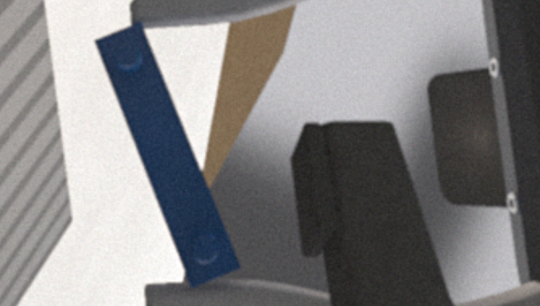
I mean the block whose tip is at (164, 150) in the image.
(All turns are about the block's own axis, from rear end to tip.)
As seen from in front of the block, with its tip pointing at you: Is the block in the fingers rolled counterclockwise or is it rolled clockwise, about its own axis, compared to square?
counterclockwise
